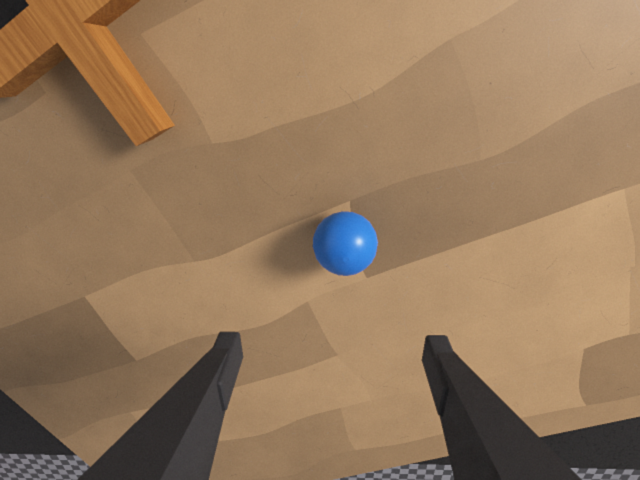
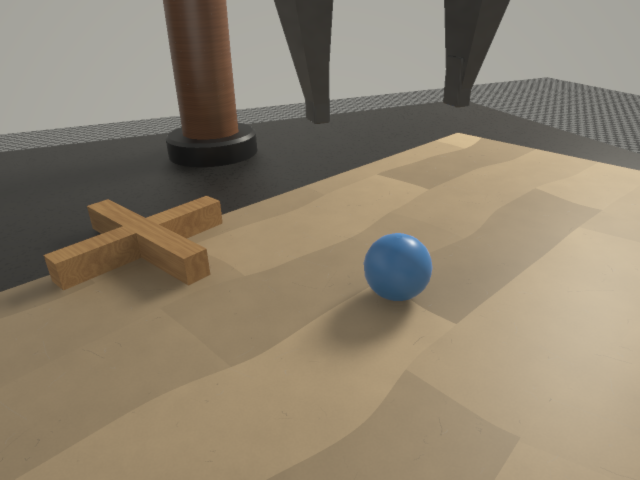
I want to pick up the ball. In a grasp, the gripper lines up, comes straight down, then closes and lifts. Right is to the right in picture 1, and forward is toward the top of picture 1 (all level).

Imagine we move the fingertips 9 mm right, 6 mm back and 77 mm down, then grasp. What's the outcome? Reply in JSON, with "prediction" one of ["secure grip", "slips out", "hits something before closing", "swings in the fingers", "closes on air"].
{"prediction": "secure grip"}

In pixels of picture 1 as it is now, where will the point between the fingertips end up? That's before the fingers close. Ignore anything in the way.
[348, 252]

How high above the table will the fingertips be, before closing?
21 mm

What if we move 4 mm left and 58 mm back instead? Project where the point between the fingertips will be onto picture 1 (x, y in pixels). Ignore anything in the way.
[318, 451]

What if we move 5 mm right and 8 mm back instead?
[345, 364]

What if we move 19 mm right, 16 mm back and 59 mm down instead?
[369, 286]

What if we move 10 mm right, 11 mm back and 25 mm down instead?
[356, 323]
